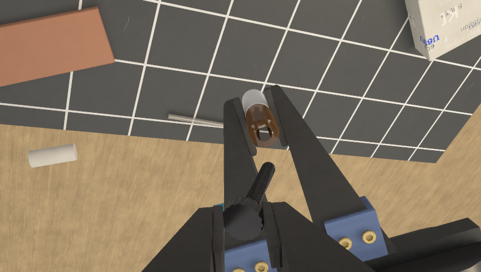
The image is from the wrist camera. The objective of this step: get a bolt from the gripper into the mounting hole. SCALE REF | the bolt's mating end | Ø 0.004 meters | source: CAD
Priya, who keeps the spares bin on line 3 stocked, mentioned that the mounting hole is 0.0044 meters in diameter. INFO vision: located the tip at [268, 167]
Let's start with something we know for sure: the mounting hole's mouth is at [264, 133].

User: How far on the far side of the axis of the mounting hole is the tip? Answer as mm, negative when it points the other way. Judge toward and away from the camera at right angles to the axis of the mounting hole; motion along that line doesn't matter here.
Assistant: 8.7
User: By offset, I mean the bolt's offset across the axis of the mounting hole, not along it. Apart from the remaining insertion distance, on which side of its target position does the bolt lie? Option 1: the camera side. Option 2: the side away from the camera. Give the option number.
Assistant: 2
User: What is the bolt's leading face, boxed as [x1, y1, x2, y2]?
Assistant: [262, 161, 275, 174]
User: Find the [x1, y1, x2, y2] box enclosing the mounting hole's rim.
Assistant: [256, 126, 272, 141]
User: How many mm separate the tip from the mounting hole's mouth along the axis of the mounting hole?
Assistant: 3.8 mm
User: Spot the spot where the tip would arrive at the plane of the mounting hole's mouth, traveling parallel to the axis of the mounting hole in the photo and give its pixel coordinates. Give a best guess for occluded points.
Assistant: [267, 163]
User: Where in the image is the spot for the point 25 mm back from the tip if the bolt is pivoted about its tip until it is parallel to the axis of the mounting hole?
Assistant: [280, 208]
